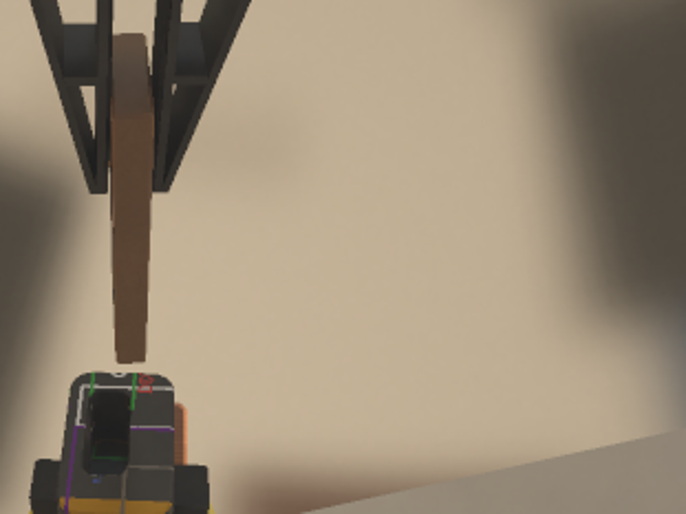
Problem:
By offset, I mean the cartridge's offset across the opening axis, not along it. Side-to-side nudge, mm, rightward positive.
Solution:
-6.2 mm

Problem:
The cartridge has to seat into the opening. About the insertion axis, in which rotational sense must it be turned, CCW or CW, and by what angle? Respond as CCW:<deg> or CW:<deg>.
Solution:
CW:5

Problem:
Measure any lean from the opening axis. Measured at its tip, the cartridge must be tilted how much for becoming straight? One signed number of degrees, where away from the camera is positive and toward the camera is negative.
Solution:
-7°

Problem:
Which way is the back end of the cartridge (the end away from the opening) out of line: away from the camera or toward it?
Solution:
Toward it
